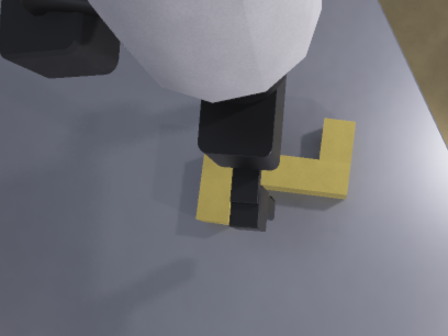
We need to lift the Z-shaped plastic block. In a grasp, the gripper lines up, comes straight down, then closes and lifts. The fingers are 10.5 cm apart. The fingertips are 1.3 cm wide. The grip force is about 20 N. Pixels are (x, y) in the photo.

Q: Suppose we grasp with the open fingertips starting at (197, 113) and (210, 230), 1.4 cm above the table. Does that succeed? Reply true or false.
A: false
